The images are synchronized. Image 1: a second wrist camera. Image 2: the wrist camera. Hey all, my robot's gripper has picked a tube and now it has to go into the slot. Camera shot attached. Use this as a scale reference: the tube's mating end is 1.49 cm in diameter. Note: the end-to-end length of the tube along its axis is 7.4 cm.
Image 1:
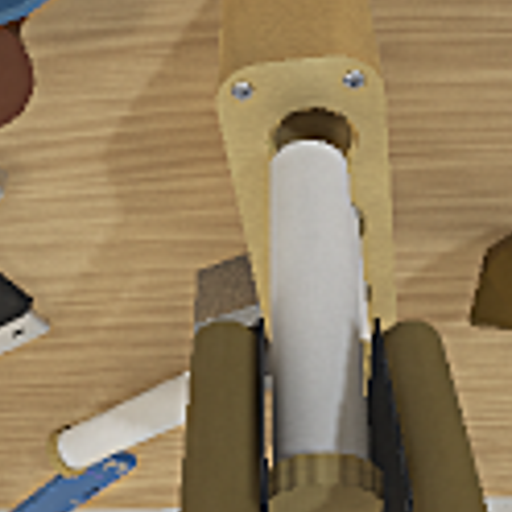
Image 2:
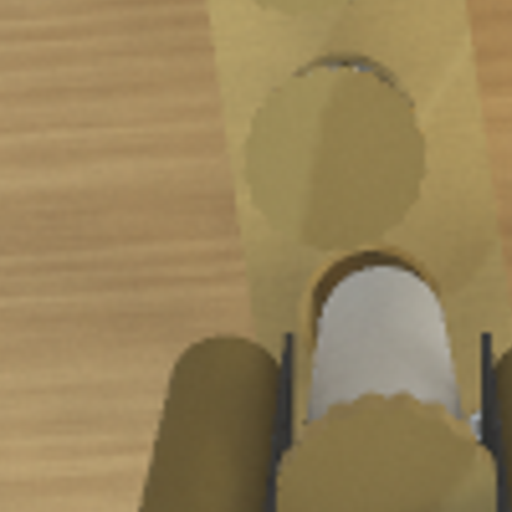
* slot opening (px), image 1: [313, 142]
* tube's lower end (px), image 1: [308, 166]
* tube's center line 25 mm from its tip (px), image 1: [312, 262]
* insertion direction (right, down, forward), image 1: [0.00, -0.82, 0.58]
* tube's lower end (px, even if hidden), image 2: [382, 327]
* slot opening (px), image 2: [371, 316]
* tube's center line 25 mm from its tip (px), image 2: [383, 376]
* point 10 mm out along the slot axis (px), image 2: [371, 332]
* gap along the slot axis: 0.69 cm
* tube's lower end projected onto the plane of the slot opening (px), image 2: [382, 316]
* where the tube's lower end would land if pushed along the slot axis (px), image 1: [306, 142]
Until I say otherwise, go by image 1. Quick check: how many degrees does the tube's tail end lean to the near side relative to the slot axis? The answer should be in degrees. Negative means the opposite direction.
0.5
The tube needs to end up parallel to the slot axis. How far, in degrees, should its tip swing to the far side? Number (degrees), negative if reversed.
-0.5
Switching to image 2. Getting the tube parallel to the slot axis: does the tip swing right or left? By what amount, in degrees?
0.3 deg right
